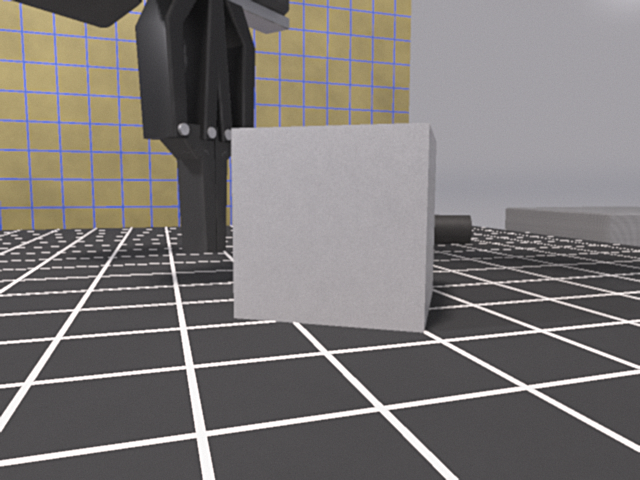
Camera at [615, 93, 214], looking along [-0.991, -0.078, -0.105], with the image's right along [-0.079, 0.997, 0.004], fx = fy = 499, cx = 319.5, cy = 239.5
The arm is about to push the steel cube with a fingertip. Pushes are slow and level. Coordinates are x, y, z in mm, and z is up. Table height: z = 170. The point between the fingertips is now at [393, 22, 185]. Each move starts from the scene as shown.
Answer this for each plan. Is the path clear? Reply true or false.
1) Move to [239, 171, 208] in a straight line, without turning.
true
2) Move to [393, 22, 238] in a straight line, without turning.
true
